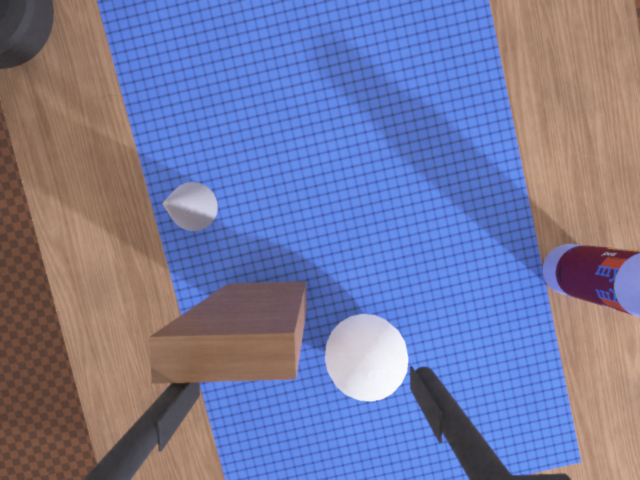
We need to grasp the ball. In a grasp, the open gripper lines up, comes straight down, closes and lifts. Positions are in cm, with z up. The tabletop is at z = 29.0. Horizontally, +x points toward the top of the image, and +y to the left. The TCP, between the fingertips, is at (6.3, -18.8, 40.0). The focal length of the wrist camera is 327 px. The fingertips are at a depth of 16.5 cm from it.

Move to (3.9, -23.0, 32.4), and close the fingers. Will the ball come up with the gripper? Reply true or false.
true

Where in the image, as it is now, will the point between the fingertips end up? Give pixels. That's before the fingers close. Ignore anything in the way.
(365, 362)

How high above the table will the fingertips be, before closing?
3.4 cm
